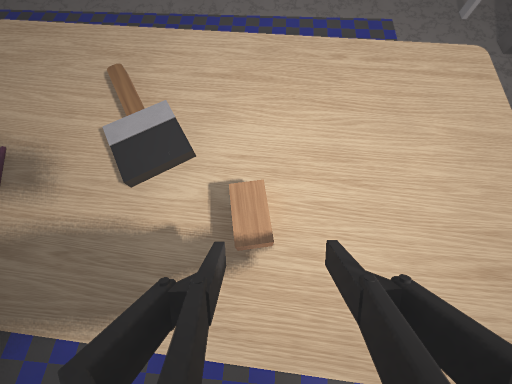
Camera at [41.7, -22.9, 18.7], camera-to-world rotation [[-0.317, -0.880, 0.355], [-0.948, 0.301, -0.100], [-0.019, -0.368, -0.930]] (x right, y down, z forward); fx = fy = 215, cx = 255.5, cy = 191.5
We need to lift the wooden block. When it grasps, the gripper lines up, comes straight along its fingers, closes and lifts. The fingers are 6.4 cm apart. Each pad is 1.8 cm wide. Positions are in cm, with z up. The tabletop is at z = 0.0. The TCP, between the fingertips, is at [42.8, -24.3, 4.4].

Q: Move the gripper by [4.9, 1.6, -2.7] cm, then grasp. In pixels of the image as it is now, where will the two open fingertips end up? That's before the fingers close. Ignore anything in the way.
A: [196, 206] and [273, 204]

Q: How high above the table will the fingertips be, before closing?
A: 1.7 cm

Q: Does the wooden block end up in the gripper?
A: Yes
